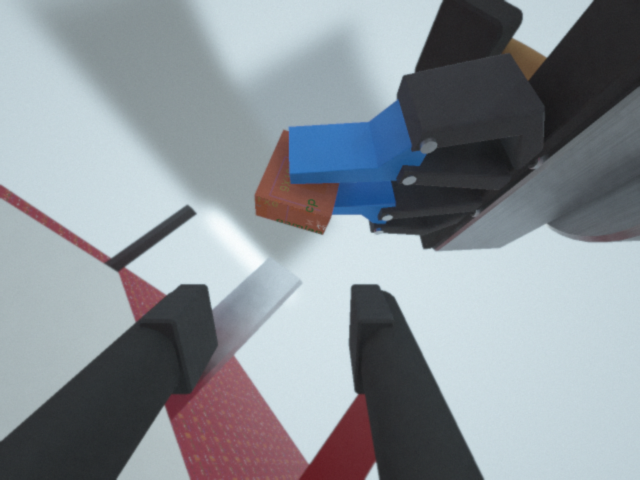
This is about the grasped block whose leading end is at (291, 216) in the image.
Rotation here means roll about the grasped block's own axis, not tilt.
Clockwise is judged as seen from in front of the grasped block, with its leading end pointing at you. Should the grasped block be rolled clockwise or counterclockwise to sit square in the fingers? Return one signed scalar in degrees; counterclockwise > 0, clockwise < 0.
9
